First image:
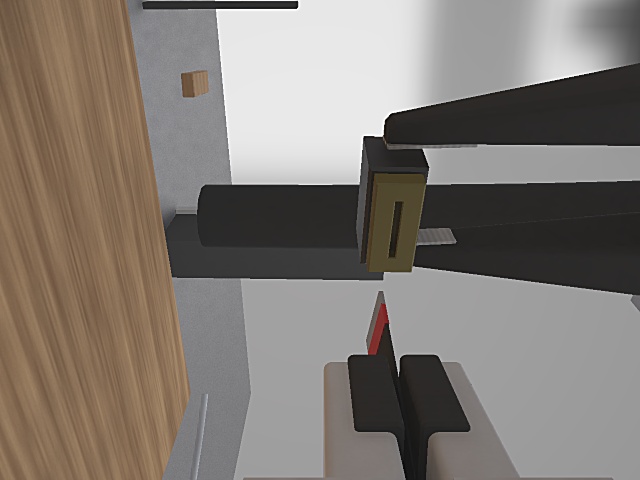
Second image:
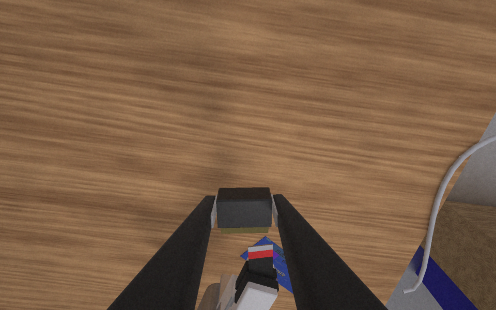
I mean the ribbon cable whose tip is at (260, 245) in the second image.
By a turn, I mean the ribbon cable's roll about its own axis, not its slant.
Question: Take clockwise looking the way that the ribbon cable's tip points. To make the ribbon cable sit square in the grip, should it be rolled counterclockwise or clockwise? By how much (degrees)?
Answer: counterclockwise, 7°
